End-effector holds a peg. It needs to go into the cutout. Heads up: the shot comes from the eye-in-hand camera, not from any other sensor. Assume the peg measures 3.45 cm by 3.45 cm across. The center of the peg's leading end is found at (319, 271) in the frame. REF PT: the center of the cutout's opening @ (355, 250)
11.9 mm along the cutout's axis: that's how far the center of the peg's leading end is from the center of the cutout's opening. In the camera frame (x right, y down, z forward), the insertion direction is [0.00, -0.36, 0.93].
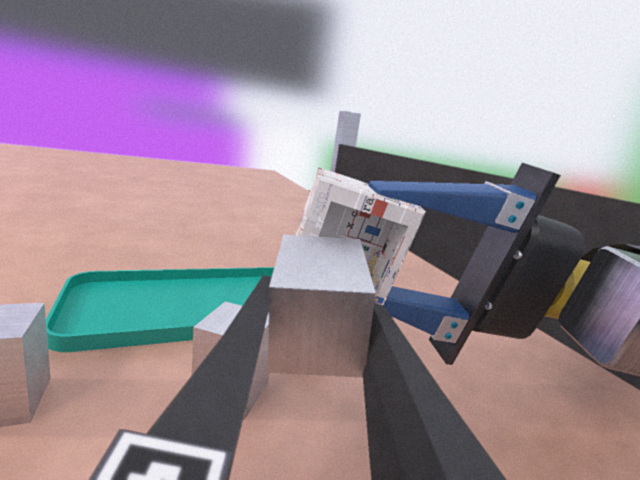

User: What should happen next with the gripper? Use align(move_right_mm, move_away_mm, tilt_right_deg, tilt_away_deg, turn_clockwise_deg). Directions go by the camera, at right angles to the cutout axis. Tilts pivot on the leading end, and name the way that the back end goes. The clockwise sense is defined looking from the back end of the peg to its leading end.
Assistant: align(18.4, -3.6, 0, 0, 15)
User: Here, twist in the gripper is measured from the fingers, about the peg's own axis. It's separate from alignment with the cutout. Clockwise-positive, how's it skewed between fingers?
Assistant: -12°
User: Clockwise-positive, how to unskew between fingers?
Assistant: +12°
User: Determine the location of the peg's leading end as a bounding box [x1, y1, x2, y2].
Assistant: [281, 234, 360, 305]
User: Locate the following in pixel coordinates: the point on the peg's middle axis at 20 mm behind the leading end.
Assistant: (319, 292)
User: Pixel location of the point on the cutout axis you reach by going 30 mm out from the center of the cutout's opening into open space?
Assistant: (362, 278)
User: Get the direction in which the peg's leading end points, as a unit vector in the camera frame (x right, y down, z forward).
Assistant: [0.00, -0.36, 0.93]
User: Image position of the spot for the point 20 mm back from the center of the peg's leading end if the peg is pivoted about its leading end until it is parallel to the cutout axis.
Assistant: (319, 292)
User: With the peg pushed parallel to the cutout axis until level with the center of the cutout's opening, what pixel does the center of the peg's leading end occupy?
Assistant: (319, 260)
